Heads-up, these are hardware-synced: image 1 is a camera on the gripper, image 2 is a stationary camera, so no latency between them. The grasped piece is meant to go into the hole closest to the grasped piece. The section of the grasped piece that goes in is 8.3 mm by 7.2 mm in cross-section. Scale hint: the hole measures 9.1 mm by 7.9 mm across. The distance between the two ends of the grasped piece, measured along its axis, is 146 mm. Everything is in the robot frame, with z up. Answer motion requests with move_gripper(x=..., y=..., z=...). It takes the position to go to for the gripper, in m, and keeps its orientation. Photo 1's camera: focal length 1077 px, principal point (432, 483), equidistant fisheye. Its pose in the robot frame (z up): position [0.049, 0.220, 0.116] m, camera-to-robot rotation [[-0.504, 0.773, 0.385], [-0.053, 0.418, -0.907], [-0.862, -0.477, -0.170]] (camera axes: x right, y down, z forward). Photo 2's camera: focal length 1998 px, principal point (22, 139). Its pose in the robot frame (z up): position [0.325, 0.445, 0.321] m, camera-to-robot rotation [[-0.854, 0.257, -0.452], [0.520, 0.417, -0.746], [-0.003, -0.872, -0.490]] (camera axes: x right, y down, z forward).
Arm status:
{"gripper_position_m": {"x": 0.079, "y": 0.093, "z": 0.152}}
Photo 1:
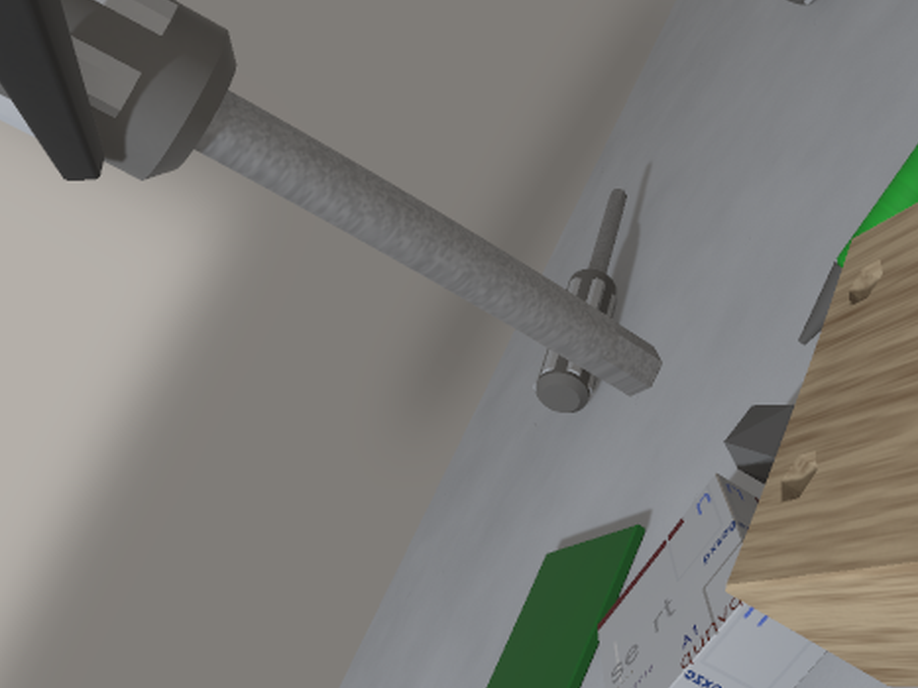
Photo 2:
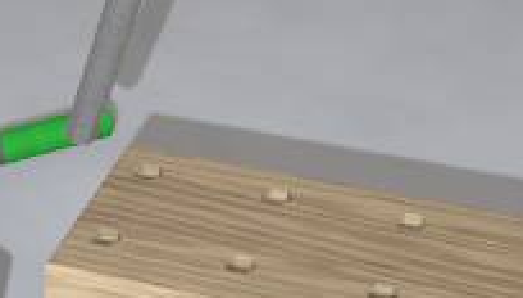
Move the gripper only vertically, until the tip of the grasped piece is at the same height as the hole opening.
move_gripper(x=0.079, y=0.093, z=0.127)
